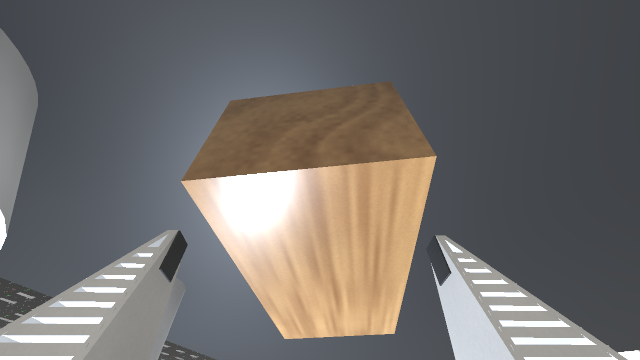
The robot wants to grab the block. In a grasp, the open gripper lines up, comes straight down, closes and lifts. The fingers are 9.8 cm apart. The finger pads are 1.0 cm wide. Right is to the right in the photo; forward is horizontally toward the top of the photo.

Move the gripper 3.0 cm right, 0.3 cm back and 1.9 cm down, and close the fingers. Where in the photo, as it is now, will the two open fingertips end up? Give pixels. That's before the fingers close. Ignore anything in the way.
[269, 207] and [478, 212]

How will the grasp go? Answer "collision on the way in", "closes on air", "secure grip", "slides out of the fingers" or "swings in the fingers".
collision on the way in

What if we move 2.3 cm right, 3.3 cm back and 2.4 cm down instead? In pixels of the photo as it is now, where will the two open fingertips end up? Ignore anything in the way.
[265, 235] and [439, 239]

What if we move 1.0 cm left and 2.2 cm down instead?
[182, 197] and [393, 202]

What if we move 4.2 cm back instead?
[214, 286] and [406, 289]

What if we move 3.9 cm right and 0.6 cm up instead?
[281, 249] and [533, 253]

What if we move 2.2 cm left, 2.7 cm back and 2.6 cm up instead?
[125, 335] and [375, 336]
